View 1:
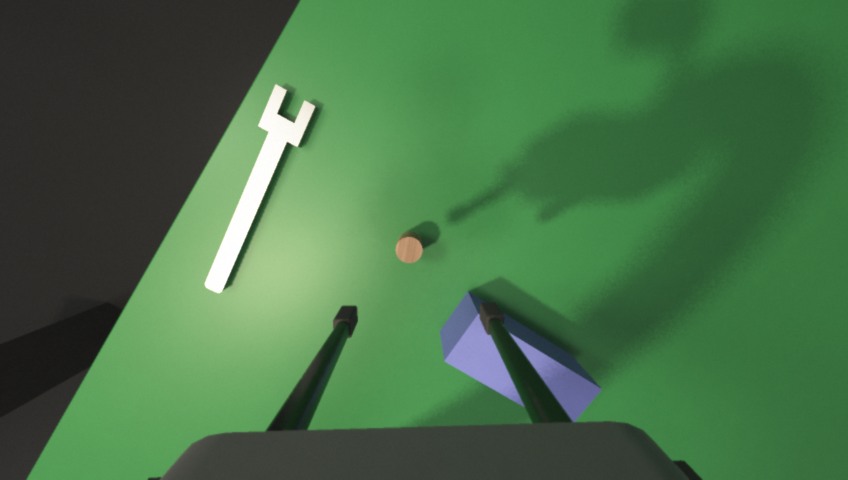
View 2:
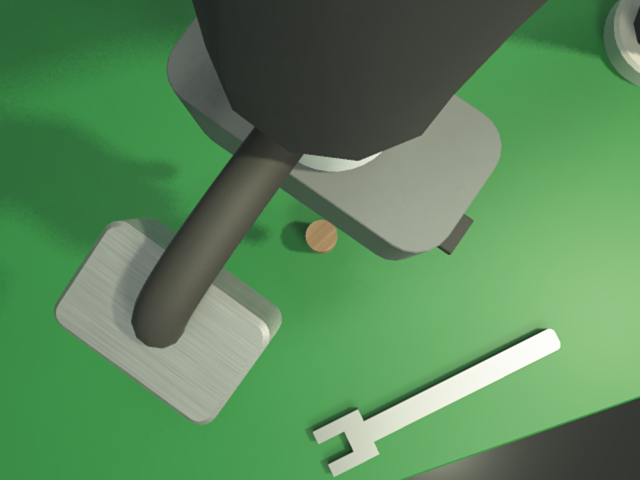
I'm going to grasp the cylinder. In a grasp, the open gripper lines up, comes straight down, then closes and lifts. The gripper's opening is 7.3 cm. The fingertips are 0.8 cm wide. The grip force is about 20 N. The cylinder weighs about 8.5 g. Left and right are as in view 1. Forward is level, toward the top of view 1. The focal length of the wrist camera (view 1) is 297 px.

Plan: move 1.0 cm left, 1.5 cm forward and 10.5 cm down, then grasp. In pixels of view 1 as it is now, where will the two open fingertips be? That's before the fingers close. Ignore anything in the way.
(368, 249) and (446, 247)

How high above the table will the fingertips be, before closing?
2.1 cm

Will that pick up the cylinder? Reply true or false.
true

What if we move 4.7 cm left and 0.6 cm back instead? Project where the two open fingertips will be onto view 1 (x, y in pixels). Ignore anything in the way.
(278, 323) and (401, 320)

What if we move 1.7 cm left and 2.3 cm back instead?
(330, 349) and (450, 346)

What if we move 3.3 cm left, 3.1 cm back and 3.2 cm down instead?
(322, 335) and (423, 333)

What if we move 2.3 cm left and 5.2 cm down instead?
(341, 284) and (436, 282)
